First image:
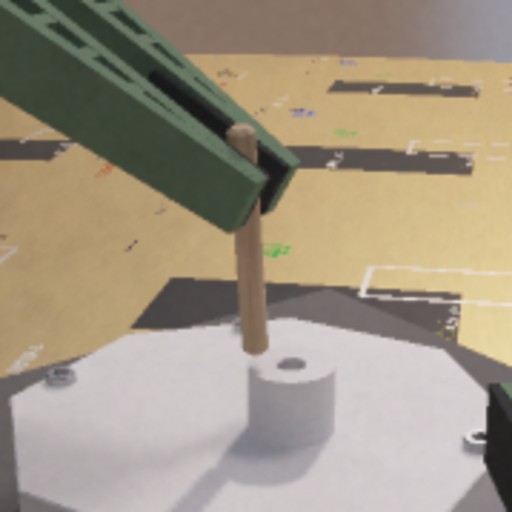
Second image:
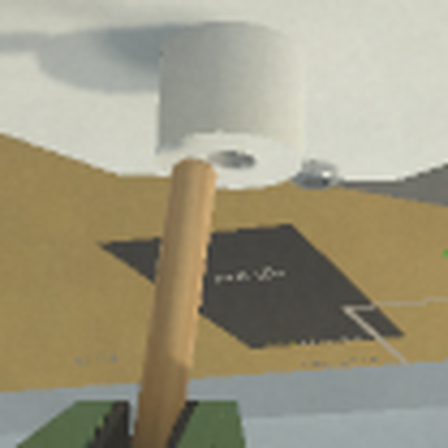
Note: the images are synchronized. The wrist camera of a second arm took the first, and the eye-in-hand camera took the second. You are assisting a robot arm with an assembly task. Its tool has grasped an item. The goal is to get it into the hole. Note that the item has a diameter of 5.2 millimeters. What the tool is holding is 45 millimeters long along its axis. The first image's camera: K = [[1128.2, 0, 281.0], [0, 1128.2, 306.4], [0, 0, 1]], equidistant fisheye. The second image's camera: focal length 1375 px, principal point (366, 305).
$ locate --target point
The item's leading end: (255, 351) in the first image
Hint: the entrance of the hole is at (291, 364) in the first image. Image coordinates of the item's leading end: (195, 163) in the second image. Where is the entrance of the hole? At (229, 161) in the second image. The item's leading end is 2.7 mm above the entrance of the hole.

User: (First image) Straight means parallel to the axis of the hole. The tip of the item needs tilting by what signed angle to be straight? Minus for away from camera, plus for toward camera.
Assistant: +4.9°

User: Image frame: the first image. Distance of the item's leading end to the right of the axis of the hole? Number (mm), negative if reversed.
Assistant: -6.8

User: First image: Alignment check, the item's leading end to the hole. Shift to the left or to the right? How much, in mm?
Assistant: 6.8 mm right

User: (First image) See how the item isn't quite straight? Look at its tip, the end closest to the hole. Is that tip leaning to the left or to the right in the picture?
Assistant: Right

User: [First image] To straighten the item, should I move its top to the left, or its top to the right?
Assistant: Top to the right

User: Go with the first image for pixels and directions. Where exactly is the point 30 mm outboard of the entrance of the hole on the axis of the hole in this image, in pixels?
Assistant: (290, 214)

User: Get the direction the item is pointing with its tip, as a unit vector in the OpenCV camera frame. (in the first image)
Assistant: [0.05, 0.90, 0.43]

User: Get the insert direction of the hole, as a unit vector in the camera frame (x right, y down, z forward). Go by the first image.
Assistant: [0.01, 0.93, 0.36]

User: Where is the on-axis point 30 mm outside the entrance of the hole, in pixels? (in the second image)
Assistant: (221, 410)

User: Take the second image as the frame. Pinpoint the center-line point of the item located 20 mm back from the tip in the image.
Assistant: (171, 332)

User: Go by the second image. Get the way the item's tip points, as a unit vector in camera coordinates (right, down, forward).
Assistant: [0.10, -0.95, 0.28]

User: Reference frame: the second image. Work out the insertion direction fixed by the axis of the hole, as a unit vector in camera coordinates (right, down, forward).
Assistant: [0.00, -0.96, 0.28]

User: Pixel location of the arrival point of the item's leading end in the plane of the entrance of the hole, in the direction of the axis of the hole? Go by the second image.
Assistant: (196, 141)

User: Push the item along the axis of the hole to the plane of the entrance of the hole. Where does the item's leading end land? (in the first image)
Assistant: (256, 364)
